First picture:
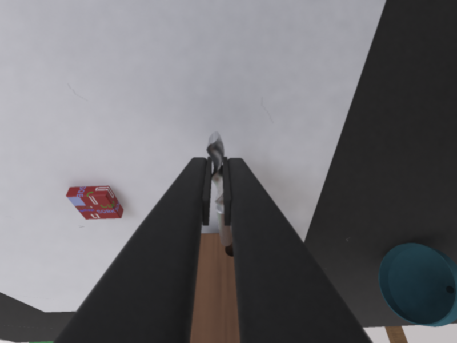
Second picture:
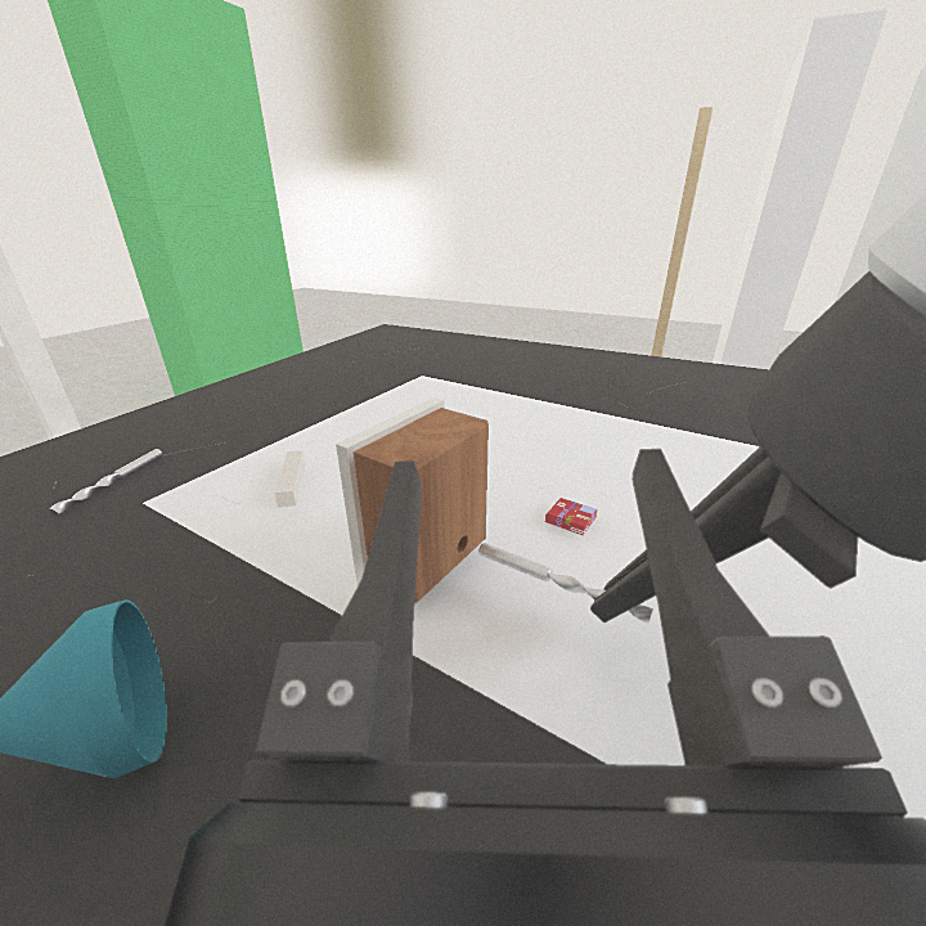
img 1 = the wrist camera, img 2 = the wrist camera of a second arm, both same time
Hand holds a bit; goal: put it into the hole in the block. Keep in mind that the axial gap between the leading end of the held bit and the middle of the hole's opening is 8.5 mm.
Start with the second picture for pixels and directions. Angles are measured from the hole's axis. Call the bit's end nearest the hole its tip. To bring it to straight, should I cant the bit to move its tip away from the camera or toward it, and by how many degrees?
Tip away from the camera, 2°

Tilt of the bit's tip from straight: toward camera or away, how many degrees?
Toward, 2°

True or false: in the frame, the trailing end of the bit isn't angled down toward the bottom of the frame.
True

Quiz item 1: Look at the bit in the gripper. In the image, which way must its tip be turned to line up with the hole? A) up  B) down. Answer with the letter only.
A

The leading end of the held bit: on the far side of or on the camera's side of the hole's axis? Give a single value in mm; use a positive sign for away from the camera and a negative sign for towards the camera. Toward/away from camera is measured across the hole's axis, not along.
3.1

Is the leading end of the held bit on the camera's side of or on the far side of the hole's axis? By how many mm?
far side, 3.1 mm

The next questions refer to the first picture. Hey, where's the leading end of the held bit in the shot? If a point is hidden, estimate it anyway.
[226, 241]

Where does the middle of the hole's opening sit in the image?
[232, 249]

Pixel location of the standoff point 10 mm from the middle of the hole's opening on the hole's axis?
[232, 241]

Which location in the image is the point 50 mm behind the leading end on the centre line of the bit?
[220, 188]

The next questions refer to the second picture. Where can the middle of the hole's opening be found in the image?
[462, 544]

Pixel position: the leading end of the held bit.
[481, 548]

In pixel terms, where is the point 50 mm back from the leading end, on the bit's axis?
[580, 588]

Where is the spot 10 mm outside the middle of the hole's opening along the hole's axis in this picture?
[479, 552]

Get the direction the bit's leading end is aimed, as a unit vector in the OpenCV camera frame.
[-0.84, -0.26, 0.47]

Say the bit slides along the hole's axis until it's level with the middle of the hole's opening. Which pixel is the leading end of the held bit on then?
[466, 542]

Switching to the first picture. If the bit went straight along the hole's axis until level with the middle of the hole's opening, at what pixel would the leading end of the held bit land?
[226, 247]

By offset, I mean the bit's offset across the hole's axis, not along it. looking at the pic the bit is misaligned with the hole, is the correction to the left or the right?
to the right

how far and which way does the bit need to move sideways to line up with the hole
3.5 mm right
